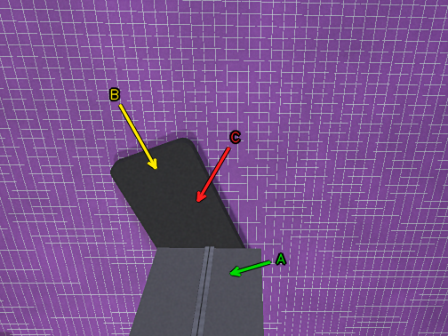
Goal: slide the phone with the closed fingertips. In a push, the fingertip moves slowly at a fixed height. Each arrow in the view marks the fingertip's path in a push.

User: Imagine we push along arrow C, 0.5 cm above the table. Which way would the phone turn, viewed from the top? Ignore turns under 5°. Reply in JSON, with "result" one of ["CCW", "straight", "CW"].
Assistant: {"result": "CCW"}
